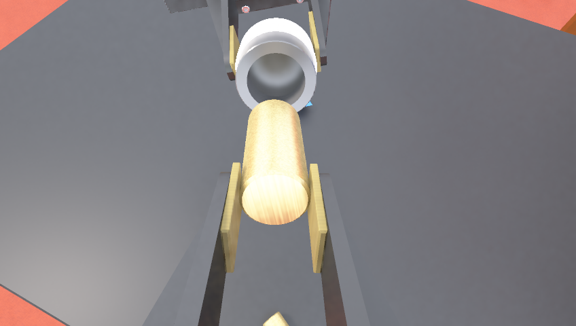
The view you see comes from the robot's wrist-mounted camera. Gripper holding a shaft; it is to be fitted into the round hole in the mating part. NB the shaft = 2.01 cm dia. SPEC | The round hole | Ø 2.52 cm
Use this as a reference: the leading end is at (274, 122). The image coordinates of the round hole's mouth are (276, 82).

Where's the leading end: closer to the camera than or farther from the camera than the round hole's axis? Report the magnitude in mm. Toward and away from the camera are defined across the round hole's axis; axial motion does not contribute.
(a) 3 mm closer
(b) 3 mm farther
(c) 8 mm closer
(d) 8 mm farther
d
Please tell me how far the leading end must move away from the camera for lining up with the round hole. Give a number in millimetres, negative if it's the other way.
-8
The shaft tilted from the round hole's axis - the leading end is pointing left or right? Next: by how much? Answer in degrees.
Left, 1°
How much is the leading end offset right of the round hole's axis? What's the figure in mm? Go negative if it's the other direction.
0
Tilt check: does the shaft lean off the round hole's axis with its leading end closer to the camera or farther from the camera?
Farther
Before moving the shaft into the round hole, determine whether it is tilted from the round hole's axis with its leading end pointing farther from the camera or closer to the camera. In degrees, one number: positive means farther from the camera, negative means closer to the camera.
2
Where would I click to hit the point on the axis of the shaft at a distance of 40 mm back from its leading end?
(274, 185)
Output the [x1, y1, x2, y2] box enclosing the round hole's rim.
[246, 53, 305, 108]
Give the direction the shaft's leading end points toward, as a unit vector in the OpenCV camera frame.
[-0.04, -0.57, 0.82]
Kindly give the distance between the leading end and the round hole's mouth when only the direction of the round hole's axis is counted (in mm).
21 mm
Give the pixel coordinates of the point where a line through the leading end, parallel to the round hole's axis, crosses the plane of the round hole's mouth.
(274, 98)
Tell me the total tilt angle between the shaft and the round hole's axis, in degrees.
2°
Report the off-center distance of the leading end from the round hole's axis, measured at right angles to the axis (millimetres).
8 mm
